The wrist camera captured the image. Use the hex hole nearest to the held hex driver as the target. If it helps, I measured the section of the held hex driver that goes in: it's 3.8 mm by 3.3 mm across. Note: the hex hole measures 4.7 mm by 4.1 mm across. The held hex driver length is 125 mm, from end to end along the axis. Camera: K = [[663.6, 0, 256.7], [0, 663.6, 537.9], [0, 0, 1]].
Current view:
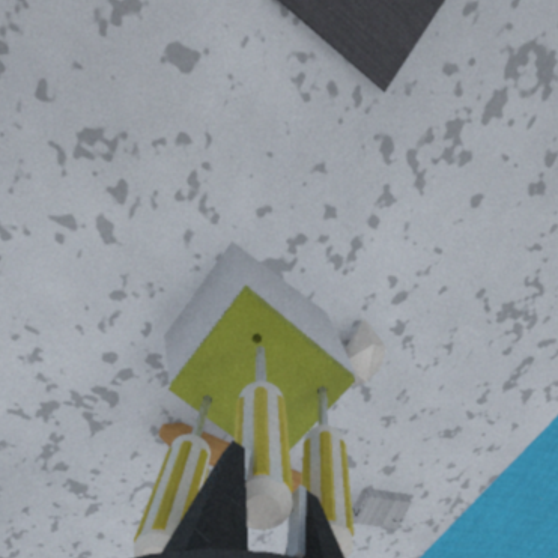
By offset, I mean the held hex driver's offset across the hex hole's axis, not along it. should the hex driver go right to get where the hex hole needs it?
no
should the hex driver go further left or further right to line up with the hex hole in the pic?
further left
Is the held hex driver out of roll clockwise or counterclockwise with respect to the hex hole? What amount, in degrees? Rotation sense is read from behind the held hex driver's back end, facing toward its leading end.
Can't tell exactly from this view: probably between 16° clockwise and 24° counterclockwise. I'd look again from closer, or from another side.
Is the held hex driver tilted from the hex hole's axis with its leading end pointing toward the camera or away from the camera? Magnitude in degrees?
Away, 2°
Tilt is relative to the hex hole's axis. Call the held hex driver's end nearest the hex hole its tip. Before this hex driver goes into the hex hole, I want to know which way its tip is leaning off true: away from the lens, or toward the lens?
Away from the lens
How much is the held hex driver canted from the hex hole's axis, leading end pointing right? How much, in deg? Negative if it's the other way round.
-4
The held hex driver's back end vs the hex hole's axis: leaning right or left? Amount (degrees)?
Right, 4°
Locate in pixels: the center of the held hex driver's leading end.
(260, 350)
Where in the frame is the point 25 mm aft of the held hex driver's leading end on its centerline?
(260, 371)
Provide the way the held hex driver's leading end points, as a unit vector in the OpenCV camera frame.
[0.00, -0.56, 0.83]
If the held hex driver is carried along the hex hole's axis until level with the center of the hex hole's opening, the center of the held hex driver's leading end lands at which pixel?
(262, 339)
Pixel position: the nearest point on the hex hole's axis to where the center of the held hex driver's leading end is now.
(254, 349)
